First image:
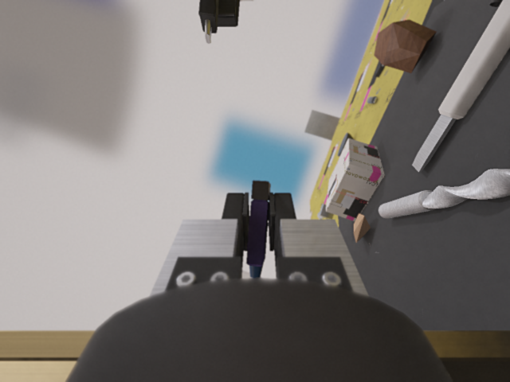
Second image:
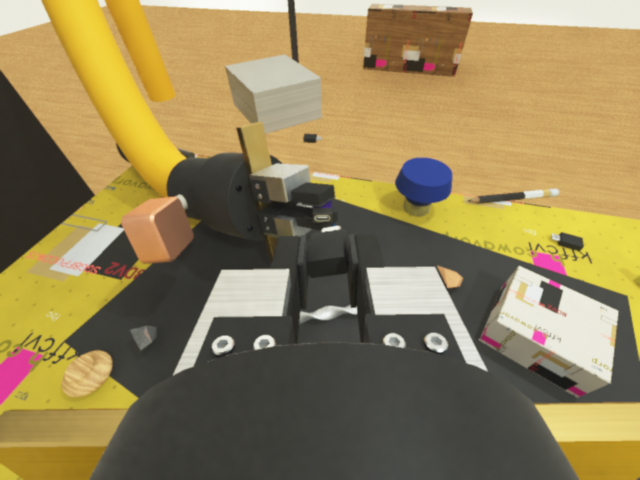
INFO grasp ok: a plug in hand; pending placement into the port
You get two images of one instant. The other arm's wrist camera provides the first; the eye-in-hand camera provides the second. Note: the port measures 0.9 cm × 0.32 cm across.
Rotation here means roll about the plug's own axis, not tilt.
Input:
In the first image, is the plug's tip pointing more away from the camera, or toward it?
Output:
Toward
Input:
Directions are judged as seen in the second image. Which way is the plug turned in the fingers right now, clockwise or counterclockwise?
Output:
Counterclockwise
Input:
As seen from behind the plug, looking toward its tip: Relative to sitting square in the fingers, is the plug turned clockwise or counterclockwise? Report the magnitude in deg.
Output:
12° counterclockwise
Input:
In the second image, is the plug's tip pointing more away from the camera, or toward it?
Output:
Away
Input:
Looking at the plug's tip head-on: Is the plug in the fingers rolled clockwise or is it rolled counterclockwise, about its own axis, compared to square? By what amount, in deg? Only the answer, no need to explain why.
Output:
12° clockwise
